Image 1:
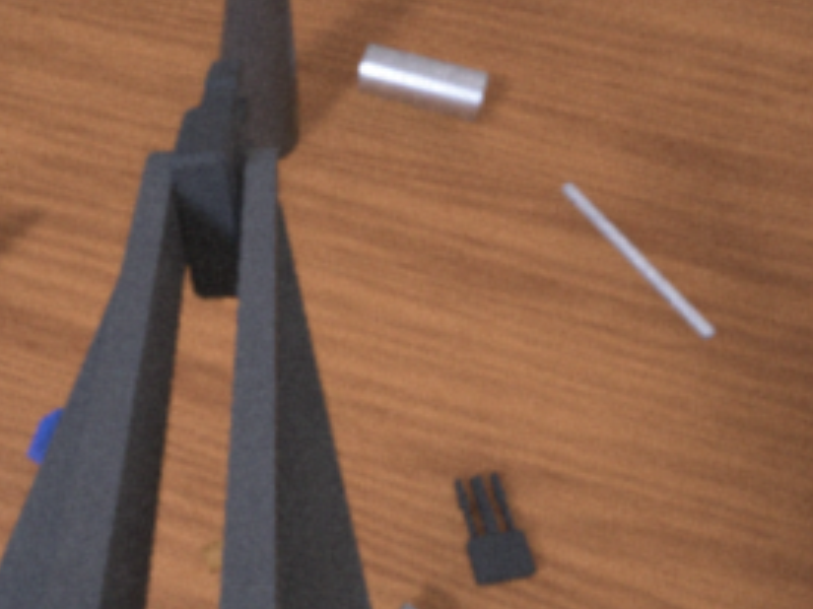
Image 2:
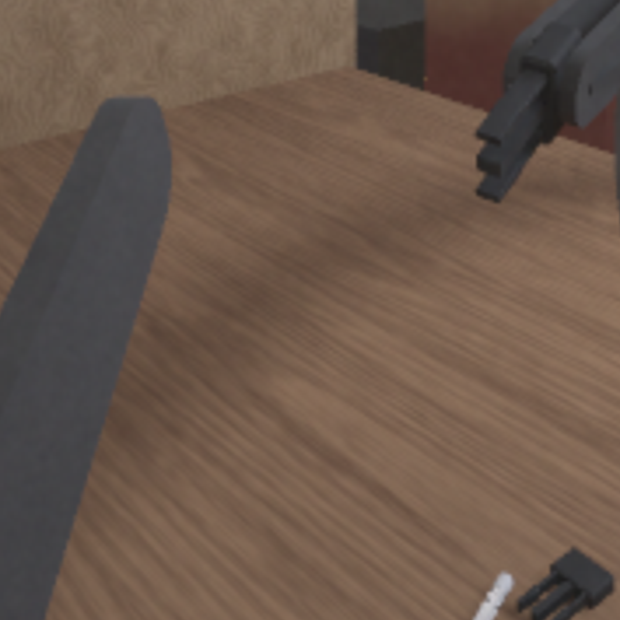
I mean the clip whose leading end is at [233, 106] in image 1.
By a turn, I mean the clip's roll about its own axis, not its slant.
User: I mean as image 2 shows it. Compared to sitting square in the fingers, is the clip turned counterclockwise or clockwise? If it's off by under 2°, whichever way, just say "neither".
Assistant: clockwise
